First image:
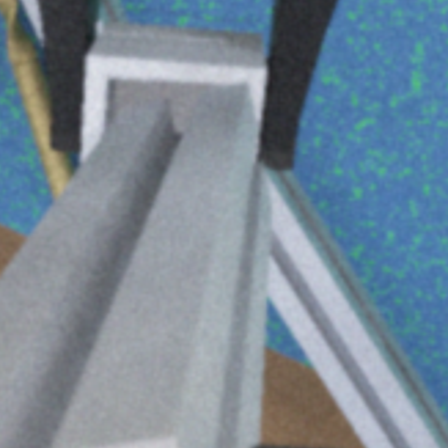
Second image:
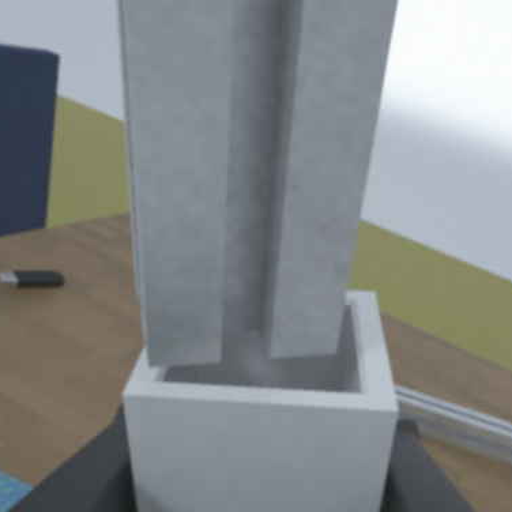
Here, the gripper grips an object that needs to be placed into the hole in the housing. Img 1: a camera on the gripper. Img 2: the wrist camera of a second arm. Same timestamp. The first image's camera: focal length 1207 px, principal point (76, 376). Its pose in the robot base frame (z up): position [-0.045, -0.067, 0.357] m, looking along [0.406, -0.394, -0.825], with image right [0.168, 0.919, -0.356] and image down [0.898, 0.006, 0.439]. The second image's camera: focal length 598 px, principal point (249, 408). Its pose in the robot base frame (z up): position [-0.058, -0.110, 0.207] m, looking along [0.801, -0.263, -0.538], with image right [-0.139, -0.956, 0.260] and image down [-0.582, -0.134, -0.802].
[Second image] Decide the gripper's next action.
Swing the object's rear end 3° to the left and 3° away from the viewer, pivoting on its tip. Turn it 17° clockwise, as seen from its rear end. Shift the object 4.7 mm to the right. Then slide it straight in.
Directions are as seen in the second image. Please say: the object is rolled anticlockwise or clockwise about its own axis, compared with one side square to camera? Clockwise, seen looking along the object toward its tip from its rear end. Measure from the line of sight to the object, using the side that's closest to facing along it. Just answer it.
Anticlockwise
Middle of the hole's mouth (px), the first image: (168, 150)
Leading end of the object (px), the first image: (197, 157)
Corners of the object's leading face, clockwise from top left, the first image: (122, 108), (248, 80), (272, 206), (149, 230)
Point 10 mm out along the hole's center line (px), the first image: (165, 167)
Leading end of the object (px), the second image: (227, 312)
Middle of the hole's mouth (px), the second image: (267, 335)
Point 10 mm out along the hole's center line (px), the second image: (269, 255)
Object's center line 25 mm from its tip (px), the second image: (237, 70)
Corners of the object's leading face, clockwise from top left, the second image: (134, 277), (287, 270), (335, 353), (148, 367)
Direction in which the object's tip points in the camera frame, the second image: [-0.06, 0.78, 0.63]
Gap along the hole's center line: 2.8 mm
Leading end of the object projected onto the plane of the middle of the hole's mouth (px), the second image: (227, 333)
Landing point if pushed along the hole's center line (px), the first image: (198, 153)
